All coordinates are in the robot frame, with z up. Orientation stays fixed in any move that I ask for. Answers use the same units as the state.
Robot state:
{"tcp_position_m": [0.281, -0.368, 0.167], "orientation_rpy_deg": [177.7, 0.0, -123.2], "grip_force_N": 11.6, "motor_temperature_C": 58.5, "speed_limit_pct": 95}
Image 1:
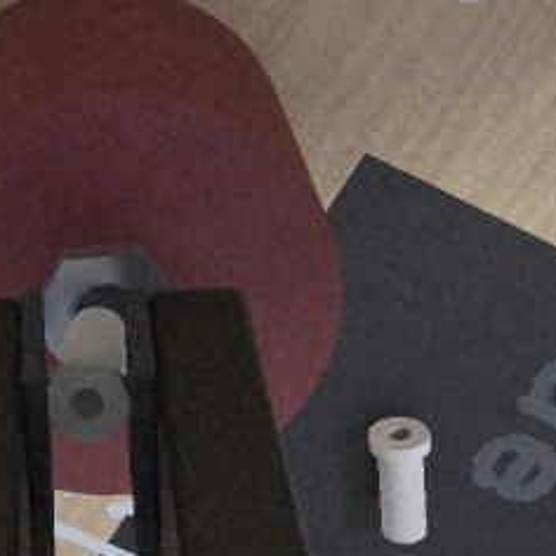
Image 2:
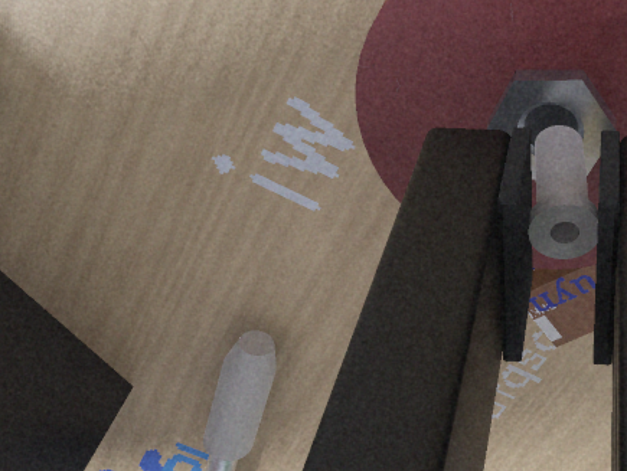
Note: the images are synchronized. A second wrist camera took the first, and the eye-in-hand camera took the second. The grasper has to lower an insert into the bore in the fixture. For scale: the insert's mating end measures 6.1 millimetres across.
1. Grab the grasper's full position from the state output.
[0.281, -0.368, 0.167]

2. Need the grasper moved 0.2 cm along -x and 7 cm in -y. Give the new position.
[0.279, -0.438, 0.167]

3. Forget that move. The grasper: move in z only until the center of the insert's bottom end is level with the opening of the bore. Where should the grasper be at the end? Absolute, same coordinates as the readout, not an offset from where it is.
[0.281, -0.368, 0.164]
